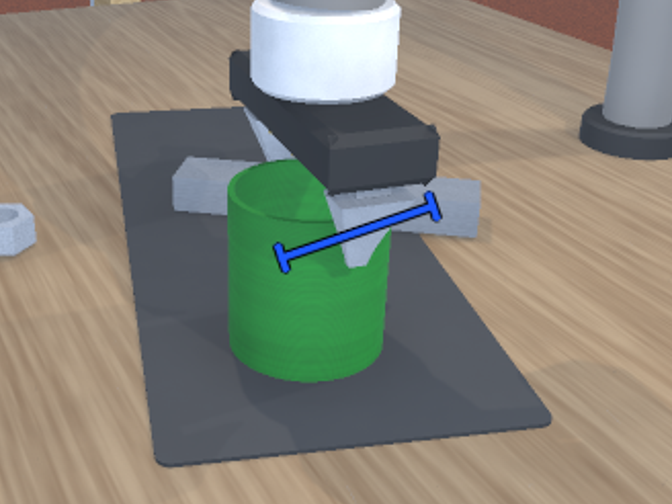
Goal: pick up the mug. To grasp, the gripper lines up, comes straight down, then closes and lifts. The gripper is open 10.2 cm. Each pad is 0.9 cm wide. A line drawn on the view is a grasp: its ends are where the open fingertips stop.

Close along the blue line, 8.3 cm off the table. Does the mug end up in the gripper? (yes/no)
no
